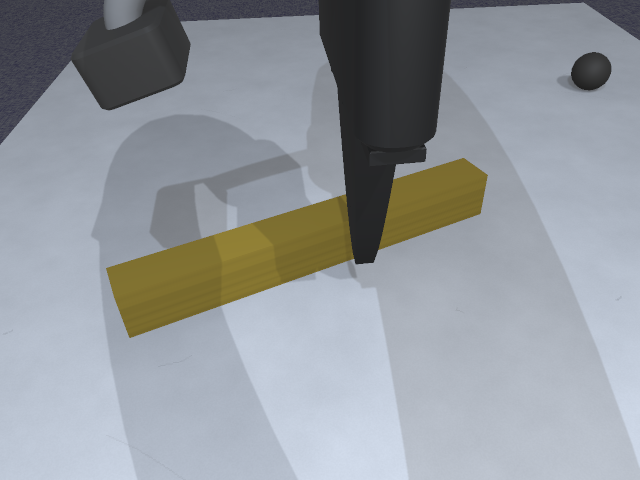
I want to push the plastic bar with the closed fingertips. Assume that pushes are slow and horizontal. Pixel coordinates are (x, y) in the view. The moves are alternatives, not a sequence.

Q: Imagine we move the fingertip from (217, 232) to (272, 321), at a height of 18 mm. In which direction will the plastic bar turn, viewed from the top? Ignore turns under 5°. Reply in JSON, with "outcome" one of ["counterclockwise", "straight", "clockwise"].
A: {"outcome": "counterclockwise"}

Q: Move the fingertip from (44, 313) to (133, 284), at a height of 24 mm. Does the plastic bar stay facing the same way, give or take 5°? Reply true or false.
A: true

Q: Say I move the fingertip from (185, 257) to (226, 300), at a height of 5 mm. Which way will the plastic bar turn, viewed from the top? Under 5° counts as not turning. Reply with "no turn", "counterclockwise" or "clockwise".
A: counterclockwise
